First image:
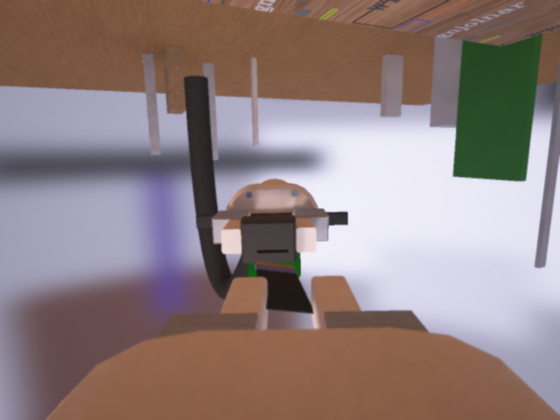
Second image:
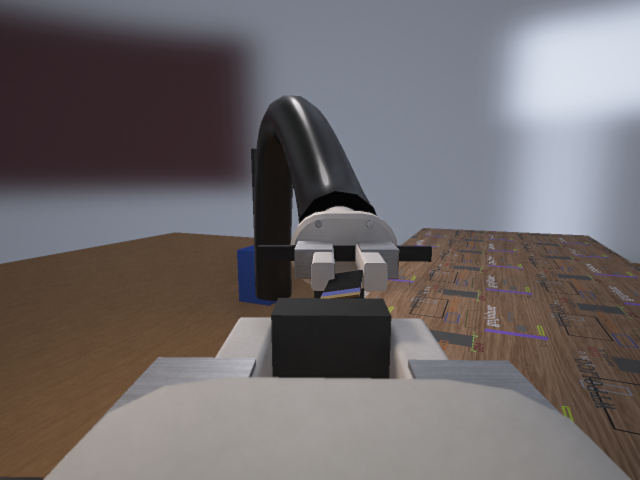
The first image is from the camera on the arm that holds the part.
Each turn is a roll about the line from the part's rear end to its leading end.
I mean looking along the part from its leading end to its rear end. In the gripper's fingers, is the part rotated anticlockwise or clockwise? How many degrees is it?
11° anticlockwise
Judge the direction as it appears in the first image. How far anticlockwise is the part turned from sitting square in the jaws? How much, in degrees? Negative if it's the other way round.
-11
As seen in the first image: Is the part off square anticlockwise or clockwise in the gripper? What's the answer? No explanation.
clockwise
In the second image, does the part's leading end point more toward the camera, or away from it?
toward
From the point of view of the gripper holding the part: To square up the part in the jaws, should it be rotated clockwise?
no
